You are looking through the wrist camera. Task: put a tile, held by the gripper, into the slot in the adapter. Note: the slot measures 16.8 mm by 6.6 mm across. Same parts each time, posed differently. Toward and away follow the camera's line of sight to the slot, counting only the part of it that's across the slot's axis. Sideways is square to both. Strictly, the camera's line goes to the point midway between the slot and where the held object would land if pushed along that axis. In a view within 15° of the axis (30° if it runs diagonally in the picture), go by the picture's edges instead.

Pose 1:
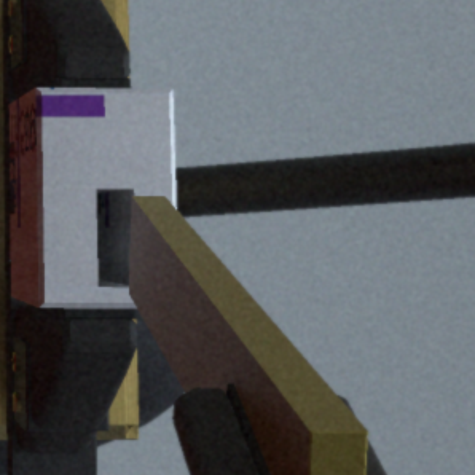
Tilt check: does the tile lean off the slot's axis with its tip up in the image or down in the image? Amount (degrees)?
up, 14.9 degrees
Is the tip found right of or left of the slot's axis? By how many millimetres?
left, 1.5 mm
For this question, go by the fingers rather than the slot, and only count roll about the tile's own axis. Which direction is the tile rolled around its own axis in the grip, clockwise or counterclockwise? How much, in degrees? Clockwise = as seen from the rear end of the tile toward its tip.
0.0 degrees
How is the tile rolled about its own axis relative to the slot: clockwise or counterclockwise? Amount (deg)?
0.0 degrees
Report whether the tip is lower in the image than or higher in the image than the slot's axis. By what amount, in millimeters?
lower, 0.7 mm
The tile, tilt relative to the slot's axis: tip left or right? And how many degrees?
right, 2.7 degrees
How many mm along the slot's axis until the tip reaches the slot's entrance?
Hard to tell when looking along the axis: probably 23 to 47 mm. A side view would help.

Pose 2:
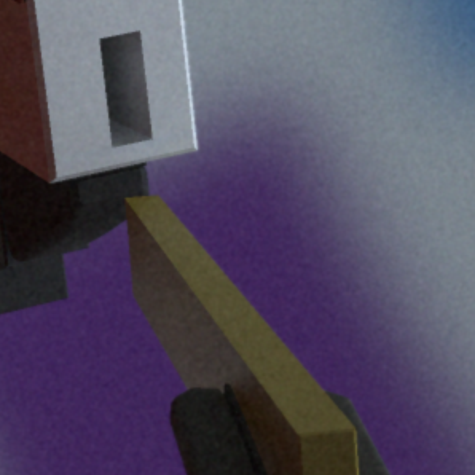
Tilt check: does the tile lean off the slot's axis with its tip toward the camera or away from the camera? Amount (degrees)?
away, 13.6 degrees
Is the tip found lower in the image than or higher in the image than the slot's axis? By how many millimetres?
lower, 19.3 mm
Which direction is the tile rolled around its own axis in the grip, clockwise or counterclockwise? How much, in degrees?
counterclockwise, 6.4 degrees
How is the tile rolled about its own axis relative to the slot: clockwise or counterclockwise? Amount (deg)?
clockwise, 2.8 degrees
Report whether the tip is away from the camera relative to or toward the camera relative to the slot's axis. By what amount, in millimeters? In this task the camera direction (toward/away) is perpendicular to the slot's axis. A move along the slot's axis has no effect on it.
away, 14.4 mm
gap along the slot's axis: 1.1 mm
